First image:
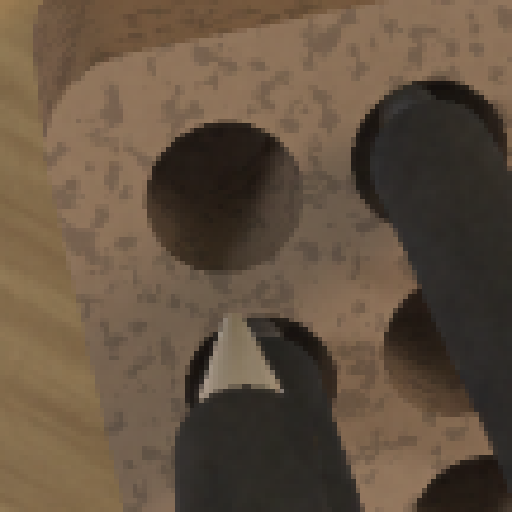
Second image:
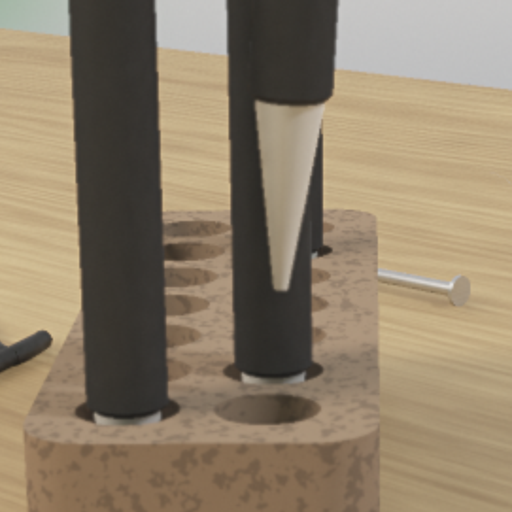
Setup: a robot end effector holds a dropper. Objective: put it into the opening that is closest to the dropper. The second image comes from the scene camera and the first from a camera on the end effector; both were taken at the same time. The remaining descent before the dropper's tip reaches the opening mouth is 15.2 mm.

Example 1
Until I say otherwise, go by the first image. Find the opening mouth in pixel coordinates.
[224, 198]
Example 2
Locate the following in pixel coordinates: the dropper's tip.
[233, 321]
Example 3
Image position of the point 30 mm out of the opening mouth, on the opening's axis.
[262, 325]
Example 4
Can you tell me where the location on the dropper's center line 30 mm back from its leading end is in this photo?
[248, 473]
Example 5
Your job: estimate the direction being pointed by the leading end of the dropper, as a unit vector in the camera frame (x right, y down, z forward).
[-0.05, -0.48, 0.87]
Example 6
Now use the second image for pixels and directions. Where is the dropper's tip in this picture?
[280, 288]
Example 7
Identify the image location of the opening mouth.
[267, 409]
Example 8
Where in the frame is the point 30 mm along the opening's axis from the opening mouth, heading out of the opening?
[263, 186]
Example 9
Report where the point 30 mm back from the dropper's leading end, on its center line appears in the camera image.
[292, 62]
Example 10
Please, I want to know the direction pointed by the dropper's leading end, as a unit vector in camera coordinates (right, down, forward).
[-0.03, 0.94, 0.33]
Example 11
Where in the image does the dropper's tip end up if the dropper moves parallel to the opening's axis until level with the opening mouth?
[282, 397]
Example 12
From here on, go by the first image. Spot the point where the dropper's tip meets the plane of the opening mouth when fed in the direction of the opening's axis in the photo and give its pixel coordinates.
[216, 258]
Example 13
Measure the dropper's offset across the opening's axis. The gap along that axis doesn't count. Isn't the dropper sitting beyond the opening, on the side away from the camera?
Yes
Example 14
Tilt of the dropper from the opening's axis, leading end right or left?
right
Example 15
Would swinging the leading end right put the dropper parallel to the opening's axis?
no
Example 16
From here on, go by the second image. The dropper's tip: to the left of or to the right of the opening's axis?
right
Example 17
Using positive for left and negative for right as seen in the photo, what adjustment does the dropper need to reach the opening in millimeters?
+2 mm
